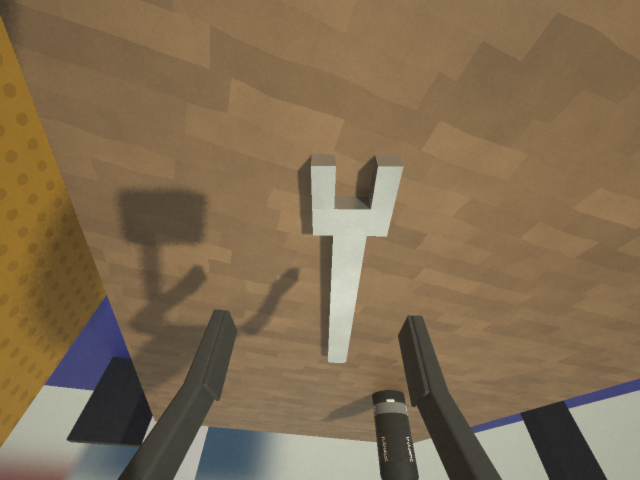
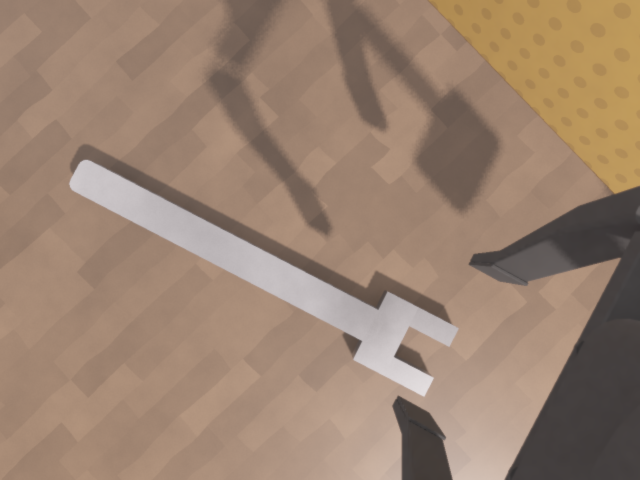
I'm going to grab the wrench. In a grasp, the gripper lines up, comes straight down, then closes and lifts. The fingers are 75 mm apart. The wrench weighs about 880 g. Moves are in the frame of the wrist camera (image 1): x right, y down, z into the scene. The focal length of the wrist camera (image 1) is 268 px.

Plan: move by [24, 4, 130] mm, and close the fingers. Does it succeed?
Yes
